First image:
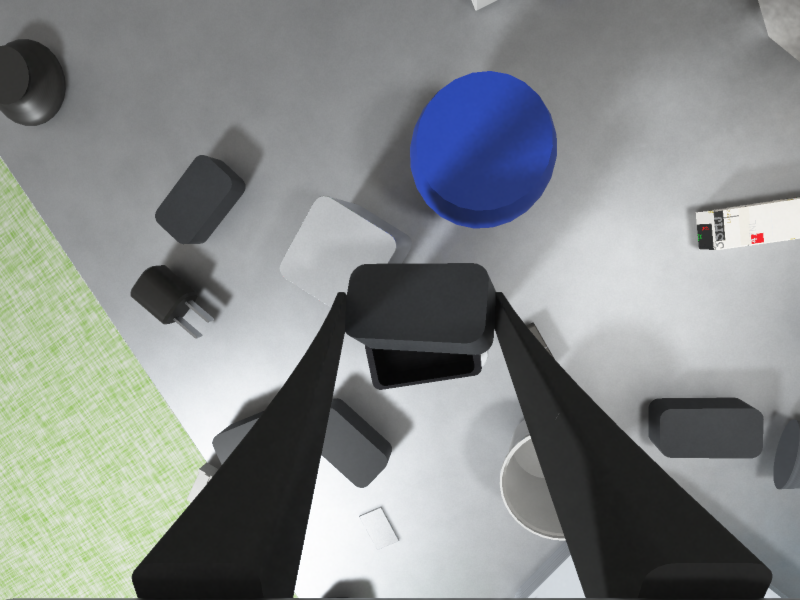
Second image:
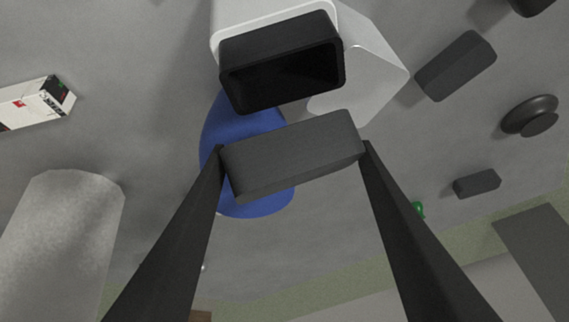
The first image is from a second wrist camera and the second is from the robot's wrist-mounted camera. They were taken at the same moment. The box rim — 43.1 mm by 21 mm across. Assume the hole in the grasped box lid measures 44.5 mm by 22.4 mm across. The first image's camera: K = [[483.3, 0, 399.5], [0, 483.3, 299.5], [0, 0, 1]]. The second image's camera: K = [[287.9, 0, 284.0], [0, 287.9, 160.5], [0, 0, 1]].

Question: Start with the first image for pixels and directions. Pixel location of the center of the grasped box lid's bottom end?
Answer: [427, 315]
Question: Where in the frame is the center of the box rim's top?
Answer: [422, 356]
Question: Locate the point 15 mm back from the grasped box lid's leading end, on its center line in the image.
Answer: [414, 302]
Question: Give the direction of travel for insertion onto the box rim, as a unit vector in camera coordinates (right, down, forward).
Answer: [0.14, -0.13, 0.98]
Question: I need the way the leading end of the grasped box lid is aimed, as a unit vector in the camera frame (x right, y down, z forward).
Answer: [0.33, 0.31, 0.89]
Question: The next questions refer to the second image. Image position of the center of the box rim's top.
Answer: [285, 80]
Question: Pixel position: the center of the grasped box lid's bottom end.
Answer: [284, 138]
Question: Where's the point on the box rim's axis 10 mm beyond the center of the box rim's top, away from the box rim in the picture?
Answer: [289, 97]
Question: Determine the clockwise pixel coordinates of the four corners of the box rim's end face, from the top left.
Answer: [215, 72], [342, 34], [346, 86], [238, 117]
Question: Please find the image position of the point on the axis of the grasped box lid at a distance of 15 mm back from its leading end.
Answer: [298, 174]
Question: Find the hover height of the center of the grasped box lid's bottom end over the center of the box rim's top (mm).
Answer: 11.1 mm
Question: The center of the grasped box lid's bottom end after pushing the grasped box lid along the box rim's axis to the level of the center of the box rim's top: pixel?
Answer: [280, 118]
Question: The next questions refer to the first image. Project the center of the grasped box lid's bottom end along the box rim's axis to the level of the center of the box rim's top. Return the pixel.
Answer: [429, 310]
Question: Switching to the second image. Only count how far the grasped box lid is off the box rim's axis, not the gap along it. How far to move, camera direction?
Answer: 17.4 mm toward the camera.
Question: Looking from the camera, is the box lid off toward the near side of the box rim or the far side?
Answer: Far side
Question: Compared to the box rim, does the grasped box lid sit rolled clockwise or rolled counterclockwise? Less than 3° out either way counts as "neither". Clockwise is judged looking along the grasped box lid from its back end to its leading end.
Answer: clockwise
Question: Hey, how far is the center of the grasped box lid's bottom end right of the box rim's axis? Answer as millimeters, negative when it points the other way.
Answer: -5.0
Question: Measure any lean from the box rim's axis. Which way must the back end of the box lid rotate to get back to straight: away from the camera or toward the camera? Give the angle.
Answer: Toward the camera, 27°
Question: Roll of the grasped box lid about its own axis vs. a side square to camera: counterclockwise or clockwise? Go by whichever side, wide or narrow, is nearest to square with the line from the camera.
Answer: clockwise
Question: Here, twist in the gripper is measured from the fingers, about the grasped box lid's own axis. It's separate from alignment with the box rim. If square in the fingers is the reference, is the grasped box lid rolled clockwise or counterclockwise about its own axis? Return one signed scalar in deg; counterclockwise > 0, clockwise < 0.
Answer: -8
